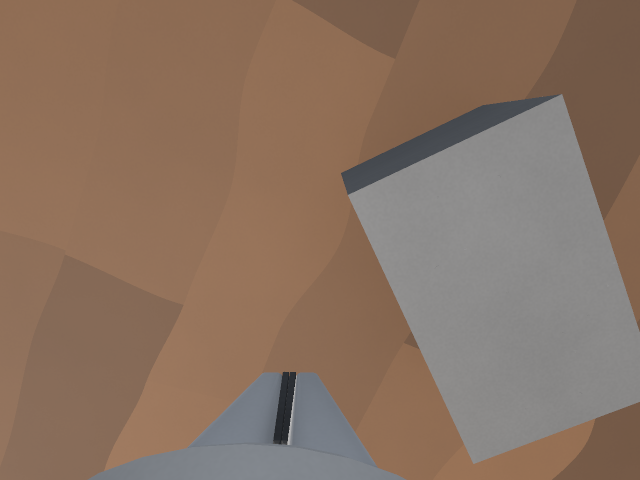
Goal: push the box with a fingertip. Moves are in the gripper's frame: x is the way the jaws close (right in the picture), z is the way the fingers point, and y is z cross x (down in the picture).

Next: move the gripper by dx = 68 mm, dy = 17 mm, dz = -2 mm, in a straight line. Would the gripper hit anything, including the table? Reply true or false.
true
